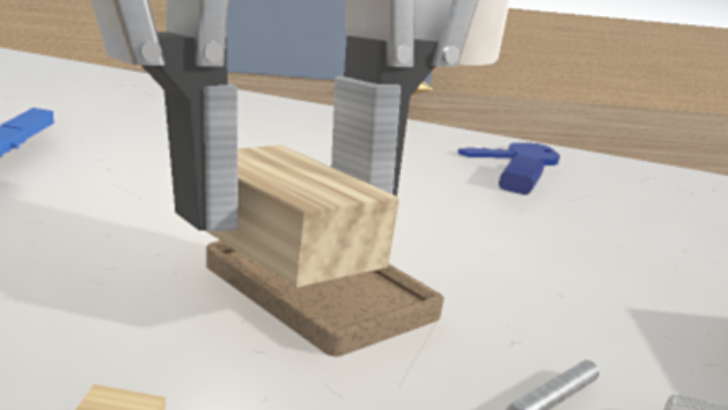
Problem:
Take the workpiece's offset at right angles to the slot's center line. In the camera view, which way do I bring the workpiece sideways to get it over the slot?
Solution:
To the right

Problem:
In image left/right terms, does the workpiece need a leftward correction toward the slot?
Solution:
No

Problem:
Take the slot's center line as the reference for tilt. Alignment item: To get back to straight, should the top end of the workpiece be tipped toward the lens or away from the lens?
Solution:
The top end should be tipped 4° toward the lens.

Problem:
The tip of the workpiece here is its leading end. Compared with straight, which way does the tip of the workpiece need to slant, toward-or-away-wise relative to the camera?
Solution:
Away from the camera

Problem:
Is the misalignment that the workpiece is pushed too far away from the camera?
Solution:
No

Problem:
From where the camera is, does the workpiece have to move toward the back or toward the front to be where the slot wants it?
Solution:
back

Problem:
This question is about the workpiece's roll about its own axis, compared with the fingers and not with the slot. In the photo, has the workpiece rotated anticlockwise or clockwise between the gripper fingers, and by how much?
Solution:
It has rotated 13° anticlockwise between the fingers.

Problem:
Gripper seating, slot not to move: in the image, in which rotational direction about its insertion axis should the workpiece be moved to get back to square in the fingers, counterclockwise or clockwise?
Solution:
Clockwise

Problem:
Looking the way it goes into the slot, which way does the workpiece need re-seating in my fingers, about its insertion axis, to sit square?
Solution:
Clockwise
